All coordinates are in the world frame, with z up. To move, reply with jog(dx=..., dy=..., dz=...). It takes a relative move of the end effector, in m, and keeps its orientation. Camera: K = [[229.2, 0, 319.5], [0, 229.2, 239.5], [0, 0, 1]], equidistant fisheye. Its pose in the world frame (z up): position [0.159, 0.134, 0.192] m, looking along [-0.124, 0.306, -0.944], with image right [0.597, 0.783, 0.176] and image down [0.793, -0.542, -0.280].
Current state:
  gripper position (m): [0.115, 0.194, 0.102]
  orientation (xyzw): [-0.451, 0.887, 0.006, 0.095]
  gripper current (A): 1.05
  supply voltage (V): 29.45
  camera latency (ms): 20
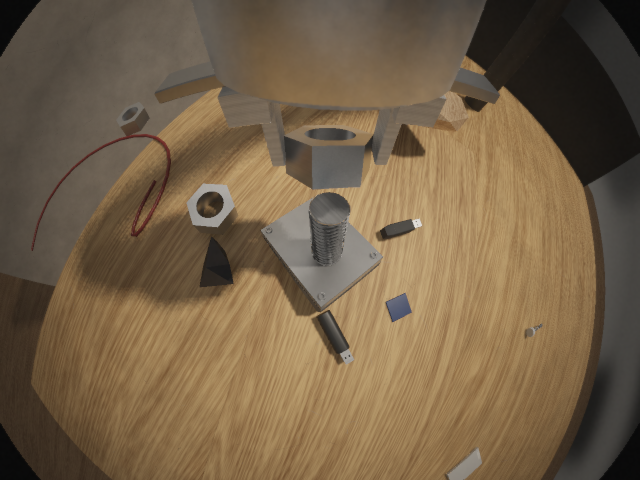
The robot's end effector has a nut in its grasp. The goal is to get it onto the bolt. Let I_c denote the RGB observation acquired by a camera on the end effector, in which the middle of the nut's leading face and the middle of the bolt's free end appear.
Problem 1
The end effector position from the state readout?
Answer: [0.115, 0.194, 0.102]

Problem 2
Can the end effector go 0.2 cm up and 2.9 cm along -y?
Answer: jog(dx=0.000, dy=-0.029, dz=0.002)

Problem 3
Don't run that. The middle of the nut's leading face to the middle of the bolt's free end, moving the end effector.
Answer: jog(dx=0.013, dy=-0.005, dz=-0.015)
